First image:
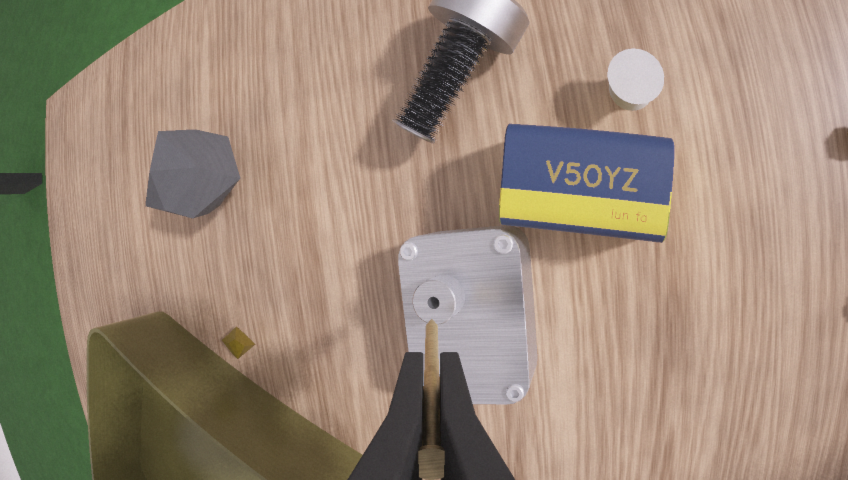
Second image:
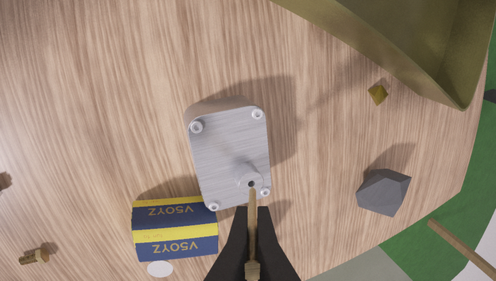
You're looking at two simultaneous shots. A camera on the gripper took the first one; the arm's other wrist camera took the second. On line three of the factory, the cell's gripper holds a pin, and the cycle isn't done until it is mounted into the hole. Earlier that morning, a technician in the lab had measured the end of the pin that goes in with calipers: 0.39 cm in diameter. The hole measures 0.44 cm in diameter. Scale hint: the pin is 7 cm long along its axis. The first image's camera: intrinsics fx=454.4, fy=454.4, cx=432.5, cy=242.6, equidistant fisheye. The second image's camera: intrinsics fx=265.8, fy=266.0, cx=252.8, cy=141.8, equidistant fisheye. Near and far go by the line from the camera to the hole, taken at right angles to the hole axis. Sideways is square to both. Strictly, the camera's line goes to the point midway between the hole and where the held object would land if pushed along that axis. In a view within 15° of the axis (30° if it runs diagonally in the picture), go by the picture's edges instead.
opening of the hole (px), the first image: (433, 302)
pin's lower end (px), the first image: (431, 319)
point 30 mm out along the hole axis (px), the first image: (399, 324)
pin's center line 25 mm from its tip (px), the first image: (431, 355)
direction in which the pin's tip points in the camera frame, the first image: [0.00, -0.25, 0.97]
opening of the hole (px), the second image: (251, 183)
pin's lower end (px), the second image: (252, 186)
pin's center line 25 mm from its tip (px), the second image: (252, 208)
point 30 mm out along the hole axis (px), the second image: (270, 213)
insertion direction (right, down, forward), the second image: [-0.33, -0.38, 0.87]
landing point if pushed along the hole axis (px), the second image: (247, 179)
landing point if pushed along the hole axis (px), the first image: (439, 313)

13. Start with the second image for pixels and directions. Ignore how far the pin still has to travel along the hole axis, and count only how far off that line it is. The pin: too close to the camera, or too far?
Too close

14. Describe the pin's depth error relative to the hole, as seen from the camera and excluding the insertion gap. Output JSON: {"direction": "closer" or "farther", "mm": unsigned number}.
{"direction": "closer", "mm": 4}

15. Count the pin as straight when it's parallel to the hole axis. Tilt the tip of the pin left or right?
Left

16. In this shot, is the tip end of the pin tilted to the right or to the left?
It's tilted to the right.

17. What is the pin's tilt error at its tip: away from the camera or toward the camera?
The tip is off by 16.9° away from the camera.

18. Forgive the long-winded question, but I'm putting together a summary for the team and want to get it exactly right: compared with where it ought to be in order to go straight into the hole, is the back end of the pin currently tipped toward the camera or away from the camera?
Toward
